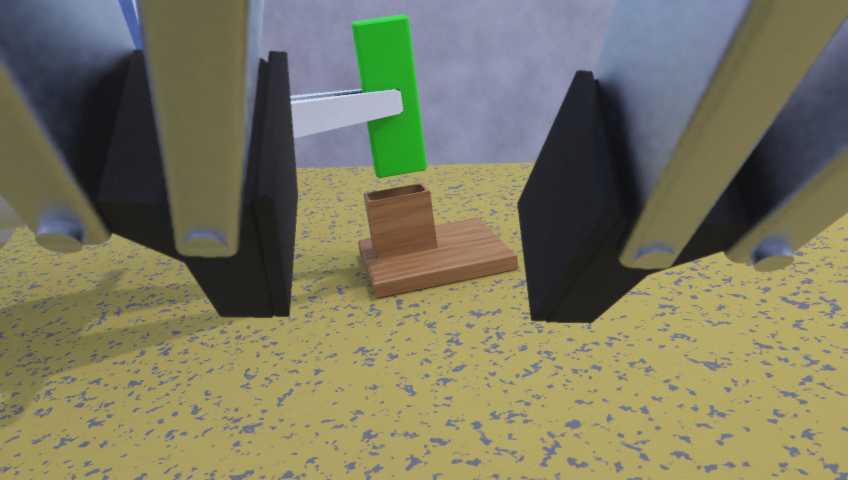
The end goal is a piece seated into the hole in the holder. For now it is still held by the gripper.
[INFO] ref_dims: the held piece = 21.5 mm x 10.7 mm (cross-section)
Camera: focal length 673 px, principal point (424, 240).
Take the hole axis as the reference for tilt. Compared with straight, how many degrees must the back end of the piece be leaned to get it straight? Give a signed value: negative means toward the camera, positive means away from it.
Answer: +5°
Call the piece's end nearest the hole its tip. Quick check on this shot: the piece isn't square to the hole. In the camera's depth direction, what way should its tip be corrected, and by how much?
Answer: Toward the camera, 5°
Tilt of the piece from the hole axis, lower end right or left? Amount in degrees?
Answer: 0 degrees
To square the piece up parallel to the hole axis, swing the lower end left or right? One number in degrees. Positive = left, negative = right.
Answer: 0
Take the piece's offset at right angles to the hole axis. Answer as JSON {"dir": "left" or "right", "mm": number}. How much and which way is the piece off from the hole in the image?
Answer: {"dir": "right", "mm": 3.3}
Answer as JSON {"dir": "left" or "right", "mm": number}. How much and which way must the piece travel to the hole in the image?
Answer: {"dir": "left", "mm": 3.3}
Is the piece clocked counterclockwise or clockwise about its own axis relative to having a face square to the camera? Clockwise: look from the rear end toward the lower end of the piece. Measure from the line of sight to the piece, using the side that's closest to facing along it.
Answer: Counterclockwise
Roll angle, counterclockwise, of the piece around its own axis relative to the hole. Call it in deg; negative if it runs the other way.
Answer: -2
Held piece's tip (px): (400, 170)
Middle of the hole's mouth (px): (396, 192)
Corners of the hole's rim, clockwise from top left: (366, 193), (420, 183), (426, 190), (370, 201)
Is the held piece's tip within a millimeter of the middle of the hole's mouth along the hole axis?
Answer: No
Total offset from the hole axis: 4.1 mm
